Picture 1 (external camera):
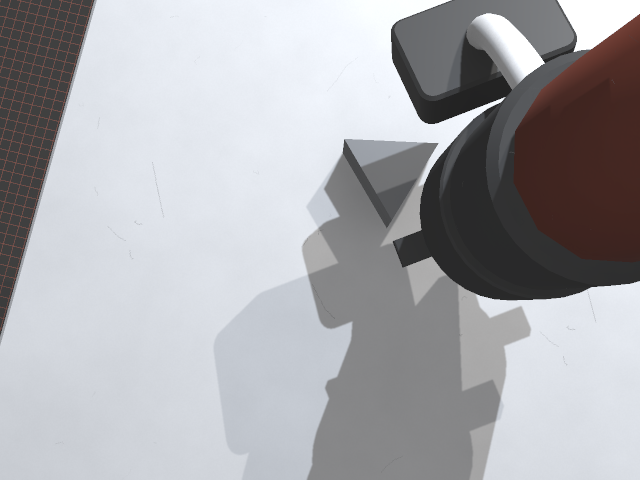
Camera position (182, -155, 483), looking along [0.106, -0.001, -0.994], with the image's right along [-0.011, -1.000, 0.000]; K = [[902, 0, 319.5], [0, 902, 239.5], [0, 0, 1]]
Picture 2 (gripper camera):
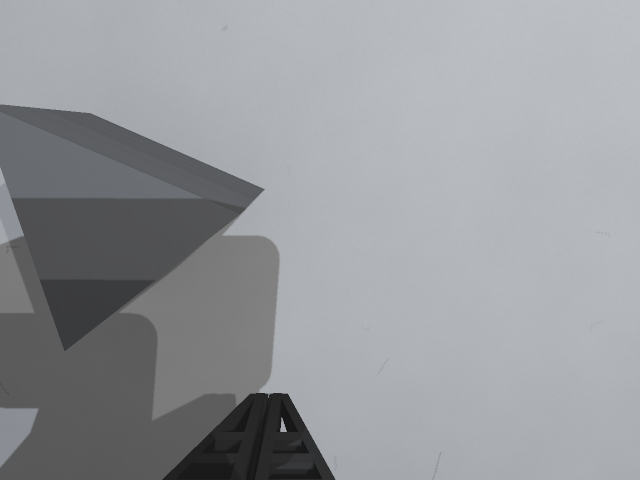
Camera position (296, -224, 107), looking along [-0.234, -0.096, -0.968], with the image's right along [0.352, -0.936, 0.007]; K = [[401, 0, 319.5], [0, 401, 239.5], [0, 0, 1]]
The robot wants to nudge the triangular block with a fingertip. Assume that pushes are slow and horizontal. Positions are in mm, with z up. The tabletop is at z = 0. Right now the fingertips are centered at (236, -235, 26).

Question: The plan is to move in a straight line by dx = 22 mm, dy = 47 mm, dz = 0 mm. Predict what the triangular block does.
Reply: It slides, and turns clockwise by about 40° (seen from above).

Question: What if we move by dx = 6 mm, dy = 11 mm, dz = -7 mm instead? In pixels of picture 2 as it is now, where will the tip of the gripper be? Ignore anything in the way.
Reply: (236, 350)

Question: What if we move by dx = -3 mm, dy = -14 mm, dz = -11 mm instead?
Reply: (318, 399)
